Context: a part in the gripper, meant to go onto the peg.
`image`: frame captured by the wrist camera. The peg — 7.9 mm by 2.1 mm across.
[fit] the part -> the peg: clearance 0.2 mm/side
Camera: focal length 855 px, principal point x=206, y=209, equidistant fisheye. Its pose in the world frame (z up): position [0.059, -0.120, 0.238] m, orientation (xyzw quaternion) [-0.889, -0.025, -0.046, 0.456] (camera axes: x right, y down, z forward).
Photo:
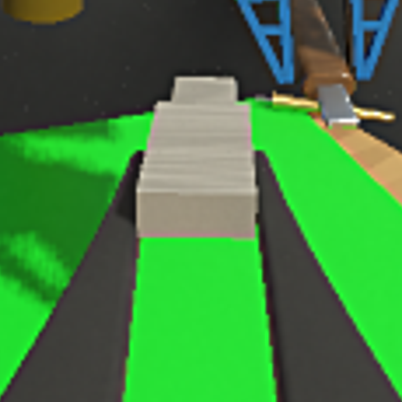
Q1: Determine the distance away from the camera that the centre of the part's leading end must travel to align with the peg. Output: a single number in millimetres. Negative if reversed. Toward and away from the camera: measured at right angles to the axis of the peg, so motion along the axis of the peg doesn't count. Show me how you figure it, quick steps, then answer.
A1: Leading end at x=205, y=93, peg at x=342, y=124
Gap along the axis ≈ 0.6 mm
Pushed straight on, it lands at x=205, y=92
Its miss has a component of 59.3 px toward the camera
Scale that way ≈ 4.08 px/mm
Offset = 59.3 / 4.08 = 14.5 mm
Answer: +14.5

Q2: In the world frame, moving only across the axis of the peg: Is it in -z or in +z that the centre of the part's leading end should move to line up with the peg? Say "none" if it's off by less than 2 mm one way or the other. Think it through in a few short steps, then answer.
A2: Move right ≈ 28.9 mm, along [0.95, 0.03, 0.32]
Move away from the camera ≈ 14.5 mm, along [0.32, -0.10, -0.94]
z: 28.9 × 0.32 + 14.5 × -0.94 = -4.4 mm
Answer: -z

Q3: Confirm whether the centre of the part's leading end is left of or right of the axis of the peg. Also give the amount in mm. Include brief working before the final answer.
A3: Leading end at x=205, y=93, peg at x=342, y=124
Gap along the axis ≈ 0.6 mm
Pushed straight on, it lands at x=205, y=92
Its miss has a component of 128.4 px left
Scale that way ≈ 4.44 px/mm
Offset = 128.4 / 4.44 = 28.9 mm
Answer: left, 28.9 mm

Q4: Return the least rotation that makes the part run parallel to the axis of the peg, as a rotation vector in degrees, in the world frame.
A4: [4, 0, 2]

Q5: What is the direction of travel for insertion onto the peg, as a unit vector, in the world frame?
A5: [0.00, 0.99, -0.11]

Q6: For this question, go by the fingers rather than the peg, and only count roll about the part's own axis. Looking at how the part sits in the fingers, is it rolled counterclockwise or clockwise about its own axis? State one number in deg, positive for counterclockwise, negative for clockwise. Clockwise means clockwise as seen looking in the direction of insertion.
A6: 0

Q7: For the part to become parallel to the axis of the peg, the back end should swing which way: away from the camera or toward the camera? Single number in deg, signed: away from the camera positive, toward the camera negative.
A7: +5

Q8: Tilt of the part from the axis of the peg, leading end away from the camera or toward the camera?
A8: away

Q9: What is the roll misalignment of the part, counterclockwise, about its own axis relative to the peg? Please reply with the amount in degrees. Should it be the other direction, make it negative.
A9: -4

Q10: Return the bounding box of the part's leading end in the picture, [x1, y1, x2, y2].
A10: [175, 77, 235, 109]

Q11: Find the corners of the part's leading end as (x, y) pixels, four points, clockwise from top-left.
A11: x=175, y=77, x=235, y=77, x=234, y=109, x=175, y=109

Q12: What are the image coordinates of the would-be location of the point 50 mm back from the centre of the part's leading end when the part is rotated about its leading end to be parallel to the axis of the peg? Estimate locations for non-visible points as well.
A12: x=207, y=203

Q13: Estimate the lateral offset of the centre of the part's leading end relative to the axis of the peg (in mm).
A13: 32.4 mm
